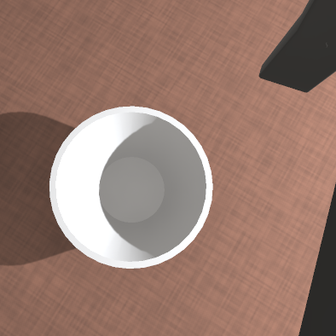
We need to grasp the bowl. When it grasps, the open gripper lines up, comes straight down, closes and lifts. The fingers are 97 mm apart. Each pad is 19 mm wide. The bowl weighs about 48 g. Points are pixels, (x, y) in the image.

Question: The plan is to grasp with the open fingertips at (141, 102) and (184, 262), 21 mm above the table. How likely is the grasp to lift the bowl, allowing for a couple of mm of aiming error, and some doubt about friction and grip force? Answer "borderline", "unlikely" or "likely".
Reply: likely
